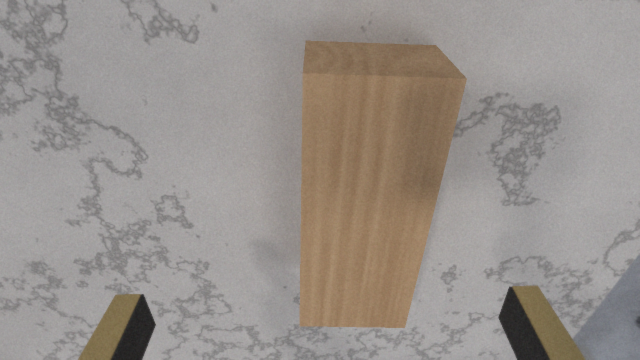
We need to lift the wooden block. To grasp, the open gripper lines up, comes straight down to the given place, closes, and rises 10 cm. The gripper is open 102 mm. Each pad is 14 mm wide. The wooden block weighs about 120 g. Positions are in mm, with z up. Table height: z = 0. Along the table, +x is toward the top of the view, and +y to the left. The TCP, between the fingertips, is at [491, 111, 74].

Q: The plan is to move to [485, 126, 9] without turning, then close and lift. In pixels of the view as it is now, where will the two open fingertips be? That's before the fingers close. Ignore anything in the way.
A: [169, 196] and [405, 190]

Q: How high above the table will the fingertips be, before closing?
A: 9 mm

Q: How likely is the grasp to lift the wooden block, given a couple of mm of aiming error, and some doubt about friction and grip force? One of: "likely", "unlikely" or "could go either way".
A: unlikely

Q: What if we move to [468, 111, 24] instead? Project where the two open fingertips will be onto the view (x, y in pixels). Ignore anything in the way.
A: [203, 247] and [443, 242]

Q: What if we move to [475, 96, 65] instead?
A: [213, 320] and [524, 313]

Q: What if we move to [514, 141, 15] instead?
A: [110, 143] and [378, 136]

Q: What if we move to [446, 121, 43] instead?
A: [175, 318] and [420, 313]
